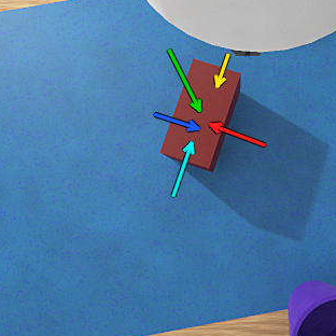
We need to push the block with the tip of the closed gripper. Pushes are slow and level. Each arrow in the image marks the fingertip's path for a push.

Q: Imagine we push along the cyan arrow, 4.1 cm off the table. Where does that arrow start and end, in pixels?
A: From (173, 195) to (191, 143)

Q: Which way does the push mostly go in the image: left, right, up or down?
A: up

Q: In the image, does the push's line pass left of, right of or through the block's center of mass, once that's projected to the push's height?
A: Through it

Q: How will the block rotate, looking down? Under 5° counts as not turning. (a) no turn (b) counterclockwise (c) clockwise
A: a
